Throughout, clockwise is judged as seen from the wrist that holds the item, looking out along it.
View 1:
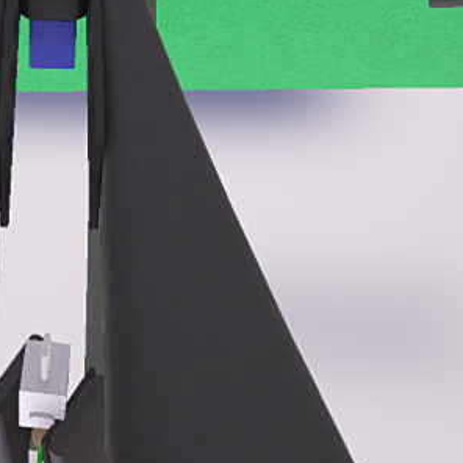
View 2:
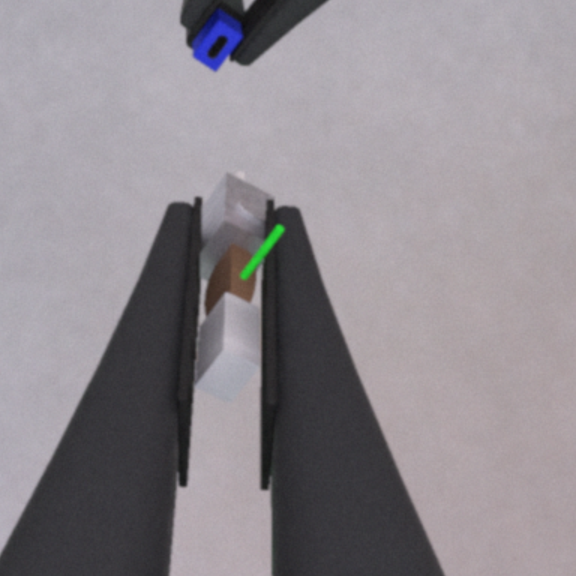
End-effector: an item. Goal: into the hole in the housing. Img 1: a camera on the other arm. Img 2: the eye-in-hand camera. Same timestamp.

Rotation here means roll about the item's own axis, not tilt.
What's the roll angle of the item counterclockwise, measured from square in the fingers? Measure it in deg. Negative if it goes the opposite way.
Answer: -29.0
